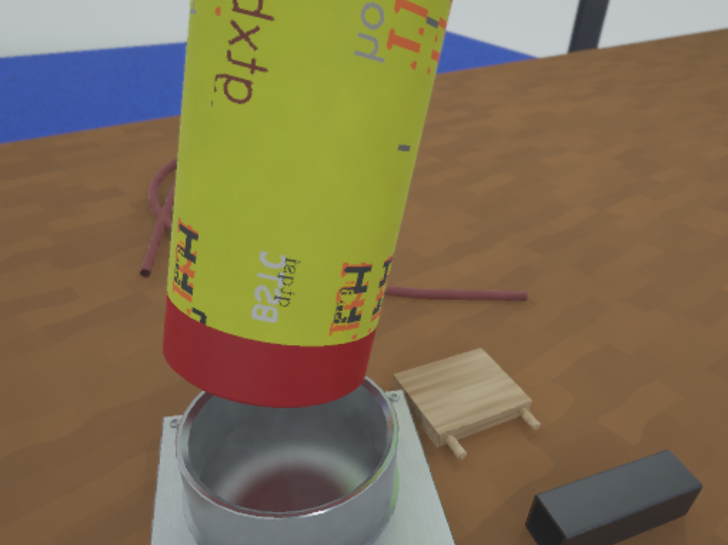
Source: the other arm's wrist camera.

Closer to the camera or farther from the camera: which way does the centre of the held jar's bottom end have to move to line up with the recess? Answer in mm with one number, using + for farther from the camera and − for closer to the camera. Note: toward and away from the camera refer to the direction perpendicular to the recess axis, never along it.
-11.2
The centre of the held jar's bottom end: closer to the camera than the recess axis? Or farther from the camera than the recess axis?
Farther
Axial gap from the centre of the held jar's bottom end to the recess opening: 21.3 mm
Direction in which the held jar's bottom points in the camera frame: [-0.24, 0.90, 0.38]
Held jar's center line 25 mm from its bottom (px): [279, 289]
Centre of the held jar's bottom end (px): [268, 359]
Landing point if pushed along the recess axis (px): [272, 404]
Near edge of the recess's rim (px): [298, 506]
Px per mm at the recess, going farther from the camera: 2.1
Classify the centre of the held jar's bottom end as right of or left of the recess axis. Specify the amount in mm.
5.5 mm left
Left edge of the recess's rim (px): [187, 436]
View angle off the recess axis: 43.6 deg
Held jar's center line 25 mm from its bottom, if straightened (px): [262, 297]
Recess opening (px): [290, 425]
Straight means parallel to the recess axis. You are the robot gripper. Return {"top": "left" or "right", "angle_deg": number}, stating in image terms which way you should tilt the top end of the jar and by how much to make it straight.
{"top": "left", "angle_deg": 12.1}
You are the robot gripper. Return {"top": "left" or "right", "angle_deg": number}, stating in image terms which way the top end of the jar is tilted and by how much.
{"top": "right", "angle_deg": 12.1}
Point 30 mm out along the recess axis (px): [286, 359]
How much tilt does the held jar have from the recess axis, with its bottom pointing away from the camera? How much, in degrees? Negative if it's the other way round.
-12.6
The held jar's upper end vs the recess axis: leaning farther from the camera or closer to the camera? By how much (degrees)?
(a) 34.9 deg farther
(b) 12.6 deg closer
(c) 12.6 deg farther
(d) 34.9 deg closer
c
